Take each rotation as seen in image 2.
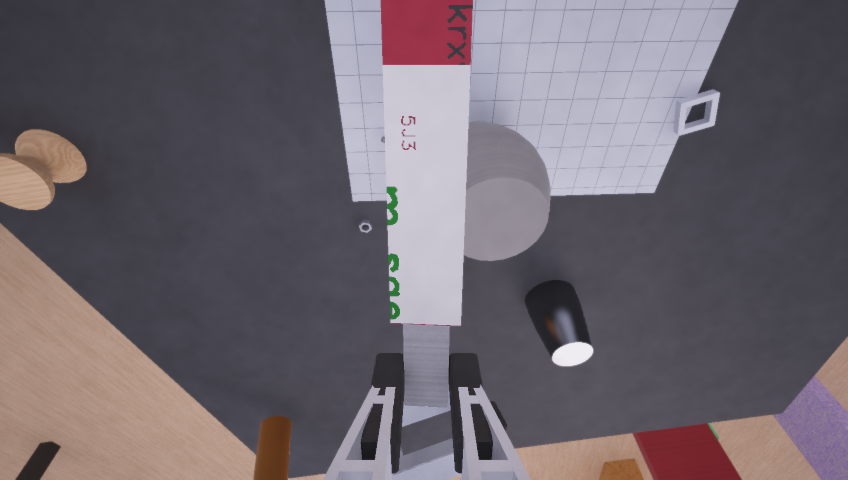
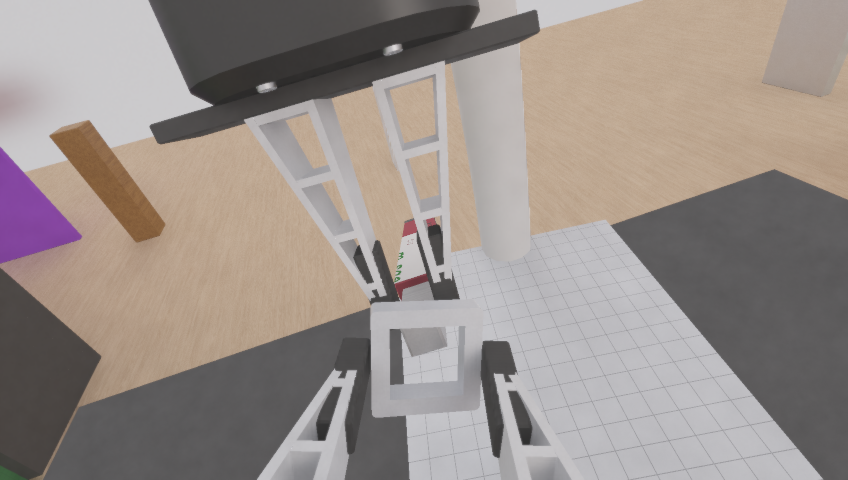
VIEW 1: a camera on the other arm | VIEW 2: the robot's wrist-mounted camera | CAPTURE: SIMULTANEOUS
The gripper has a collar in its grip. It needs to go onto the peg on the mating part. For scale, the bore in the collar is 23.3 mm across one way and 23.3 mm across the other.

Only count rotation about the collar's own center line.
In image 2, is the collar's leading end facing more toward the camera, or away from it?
away
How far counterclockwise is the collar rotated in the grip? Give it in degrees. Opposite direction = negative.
0
